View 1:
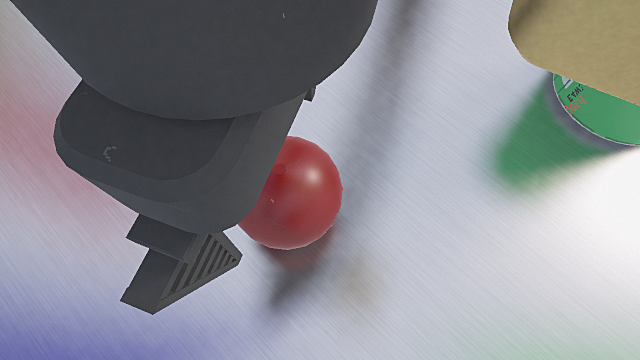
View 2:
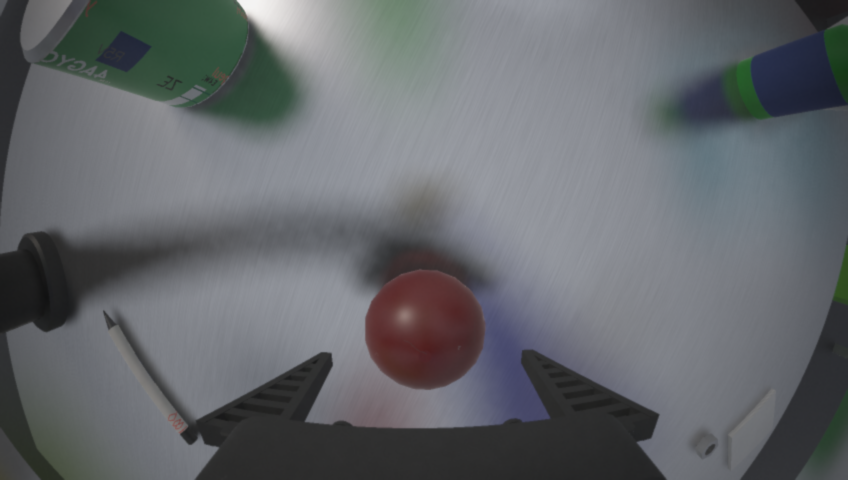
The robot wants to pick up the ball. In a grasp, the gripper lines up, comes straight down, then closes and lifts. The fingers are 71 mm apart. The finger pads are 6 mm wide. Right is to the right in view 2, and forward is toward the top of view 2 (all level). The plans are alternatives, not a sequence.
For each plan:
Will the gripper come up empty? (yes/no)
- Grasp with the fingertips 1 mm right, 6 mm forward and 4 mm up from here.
yes
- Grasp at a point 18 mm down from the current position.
no
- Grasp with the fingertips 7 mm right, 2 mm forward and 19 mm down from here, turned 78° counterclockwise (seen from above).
no
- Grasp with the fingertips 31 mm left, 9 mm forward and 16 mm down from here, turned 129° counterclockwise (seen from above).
yes
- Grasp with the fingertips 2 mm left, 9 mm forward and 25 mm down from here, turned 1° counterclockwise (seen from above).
no
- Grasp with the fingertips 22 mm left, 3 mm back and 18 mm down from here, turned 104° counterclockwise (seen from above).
yes
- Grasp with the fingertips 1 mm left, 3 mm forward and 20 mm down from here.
no
